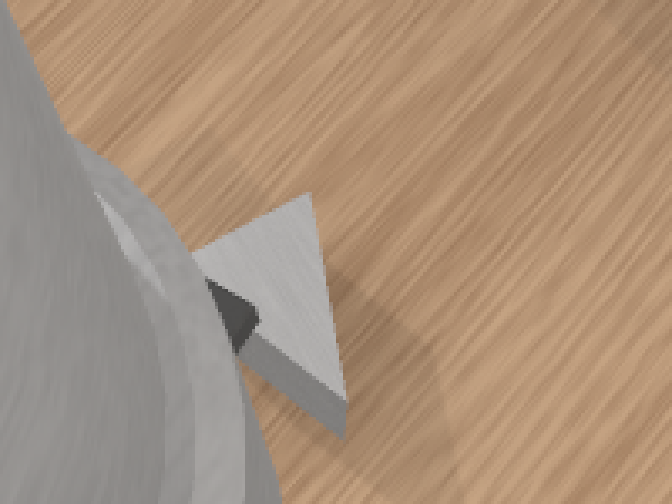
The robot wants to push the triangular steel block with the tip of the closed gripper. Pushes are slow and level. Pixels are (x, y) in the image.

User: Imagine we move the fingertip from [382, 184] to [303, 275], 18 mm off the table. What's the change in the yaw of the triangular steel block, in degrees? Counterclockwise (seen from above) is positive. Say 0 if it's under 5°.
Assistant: 25
